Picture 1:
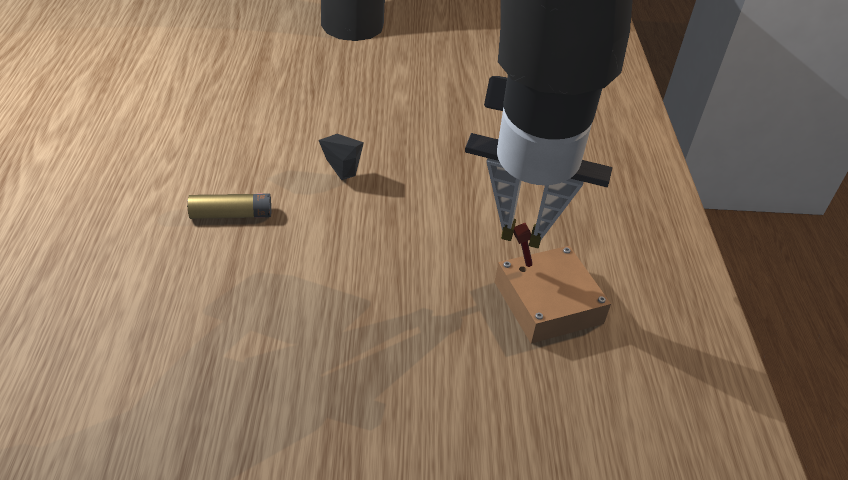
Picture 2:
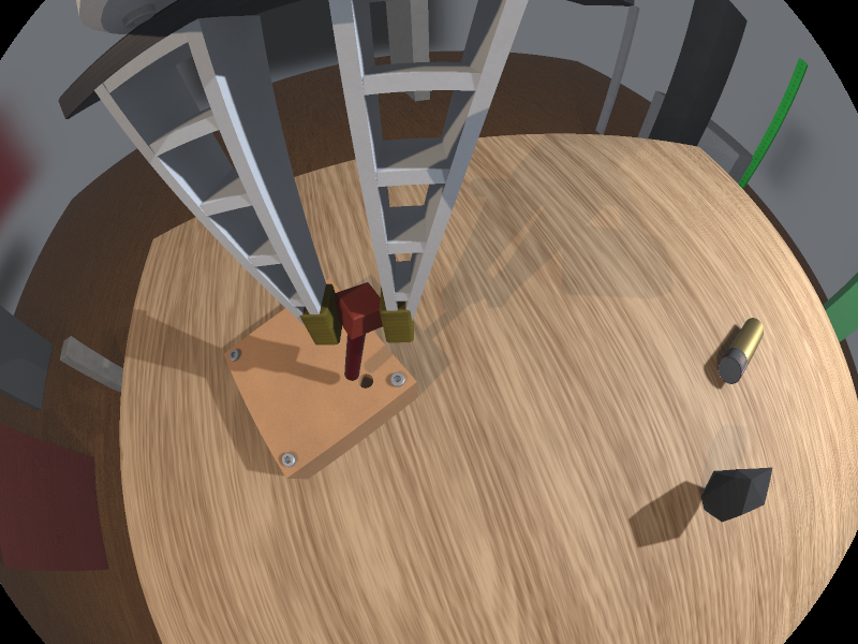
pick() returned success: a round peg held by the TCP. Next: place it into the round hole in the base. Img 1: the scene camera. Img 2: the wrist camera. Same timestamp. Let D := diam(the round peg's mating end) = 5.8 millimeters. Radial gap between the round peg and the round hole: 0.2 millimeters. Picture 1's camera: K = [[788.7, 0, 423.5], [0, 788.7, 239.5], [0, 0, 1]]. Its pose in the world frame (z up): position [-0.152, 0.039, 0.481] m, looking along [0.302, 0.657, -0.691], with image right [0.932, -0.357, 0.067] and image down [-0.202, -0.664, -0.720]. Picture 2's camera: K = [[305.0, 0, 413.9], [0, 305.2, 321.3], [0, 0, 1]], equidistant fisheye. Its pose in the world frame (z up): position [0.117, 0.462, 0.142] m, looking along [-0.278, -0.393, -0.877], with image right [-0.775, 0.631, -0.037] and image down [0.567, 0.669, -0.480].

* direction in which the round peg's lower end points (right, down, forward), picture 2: [-0.22, 0.61, 0.76]
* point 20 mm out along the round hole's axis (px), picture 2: (355, 363)
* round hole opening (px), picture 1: (522, 269)

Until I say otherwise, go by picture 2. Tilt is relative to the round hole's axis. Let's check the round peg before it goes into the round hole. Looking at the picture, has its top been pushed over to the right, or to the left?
Right
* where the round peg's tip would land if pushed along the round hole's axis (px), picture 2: (356, 380)

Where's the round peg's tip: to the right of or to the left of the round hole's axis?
left

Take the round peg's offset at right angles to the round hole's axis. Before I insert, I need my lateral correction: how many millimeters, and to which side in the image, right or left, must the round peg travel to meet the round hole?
4.1 mm, right
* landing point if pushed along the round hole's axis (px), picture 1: (527, 270)
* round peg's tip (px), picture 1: (529, 264)
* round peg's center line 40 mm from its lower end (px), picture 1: (521, 232)

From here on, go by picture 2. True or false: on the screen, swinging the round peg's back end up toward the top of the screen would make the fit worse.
True
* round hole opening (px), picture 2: (365, 380)
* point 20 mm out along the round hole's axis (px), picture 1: (526, 251)
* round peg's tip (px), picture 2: (351, 374)
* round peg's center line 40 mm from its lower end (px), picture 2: (360, 306)
